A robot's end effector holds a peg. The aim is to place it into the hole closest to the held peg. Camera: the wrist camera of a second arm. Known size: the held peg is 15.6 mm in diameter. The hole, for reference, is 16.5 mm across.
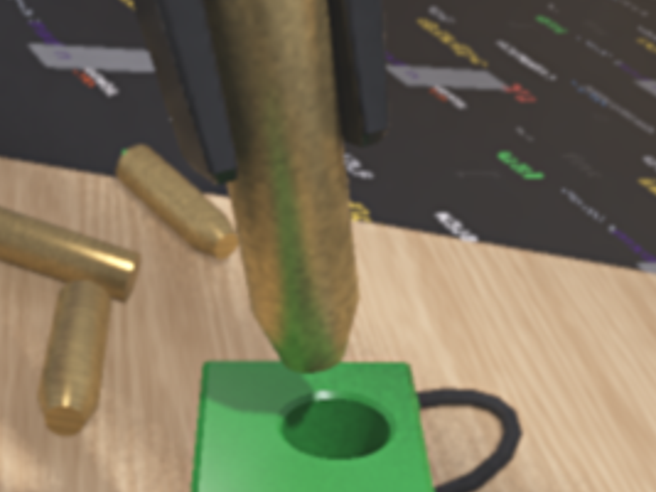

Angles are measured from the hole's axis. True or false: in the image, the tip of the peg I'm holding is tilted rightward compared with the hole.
True

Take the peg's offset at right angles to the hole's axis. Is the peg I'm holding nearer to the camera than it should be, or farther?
It's farther than it should be.

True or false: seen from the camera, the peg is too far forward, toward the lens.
False

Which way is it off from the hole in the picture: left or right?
Left

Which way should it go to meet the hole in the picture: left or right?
Right

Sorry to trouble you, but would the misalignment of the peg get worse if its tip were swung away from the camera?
Yes
